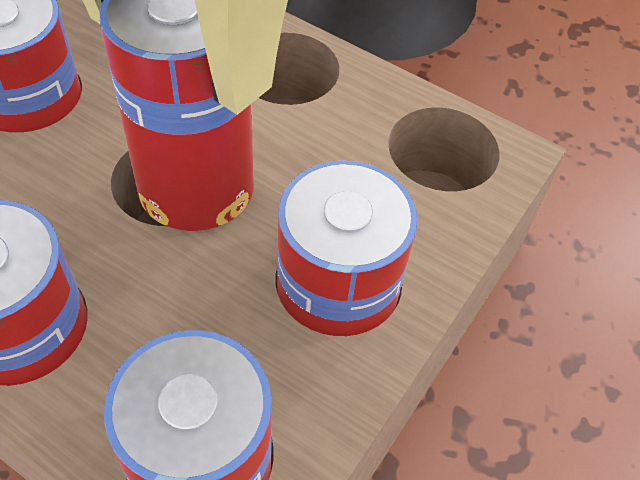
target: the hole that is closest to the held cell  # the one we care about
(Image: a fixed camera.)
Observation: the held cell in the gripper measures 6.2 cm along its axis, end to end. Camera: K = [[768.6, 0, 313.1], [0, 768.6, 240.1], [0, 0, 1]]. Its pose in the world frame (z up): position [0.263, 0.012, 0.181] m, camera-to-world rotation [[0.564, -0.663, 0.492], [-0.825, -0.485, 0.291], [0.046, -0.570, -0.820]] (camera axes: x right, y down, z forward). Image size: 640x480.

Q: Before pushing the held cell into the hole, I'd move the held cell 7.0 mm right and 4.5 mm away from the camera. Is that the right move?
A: Not yet. That move goes the wrong way. Shift the held cell 7.0 mm left and 4.5 mm away from the camera. Then push it straight in.
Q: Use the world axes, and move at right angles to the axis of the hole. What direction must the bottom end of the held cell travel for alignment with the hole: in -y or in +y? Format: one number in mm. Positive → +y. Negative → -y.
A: 8.1
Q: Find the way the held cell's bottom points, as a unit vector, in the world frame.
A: [-0.02, -0.01, -1.00]
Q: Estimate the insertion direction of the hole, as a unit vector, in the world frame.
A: [0.00, 0.00, -1.00]
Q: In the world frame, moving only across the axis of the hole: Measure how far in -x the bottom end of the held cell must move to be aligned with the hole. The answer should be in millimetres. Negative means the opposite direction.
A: 1.9
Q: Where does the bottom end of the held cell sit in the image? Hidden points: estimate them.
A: (196, 185)
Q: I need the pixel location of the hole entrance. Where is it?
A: (170, 178)
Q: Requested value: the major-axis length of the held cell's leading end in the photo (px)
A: 115 px
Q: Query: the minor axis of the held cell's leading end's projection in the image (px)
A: 87 px
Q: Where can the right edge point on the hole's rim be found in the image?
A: (228, 171)
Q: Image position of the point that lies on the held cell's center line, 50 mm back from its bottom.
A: (179, 48)
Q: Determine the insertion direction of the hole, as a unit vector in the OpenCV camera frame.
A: [-0.05, 0.57, 0.82]
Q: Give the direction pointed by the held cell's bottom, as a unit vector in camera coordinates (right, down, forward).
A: [-0.04, 0.59, 0.81]
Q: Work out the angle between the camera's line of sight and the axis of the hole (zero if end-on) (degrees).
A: 39.9°
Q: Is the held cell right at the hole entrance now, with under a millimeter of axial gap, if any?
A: Yes
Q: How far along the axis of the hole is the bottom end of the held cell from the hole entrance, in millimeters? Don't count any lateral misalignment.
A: 0.8 mm
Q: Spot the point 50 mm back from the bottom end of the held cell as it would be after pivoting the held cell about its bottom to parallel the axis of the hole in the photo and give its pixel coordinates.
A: (179, 51)
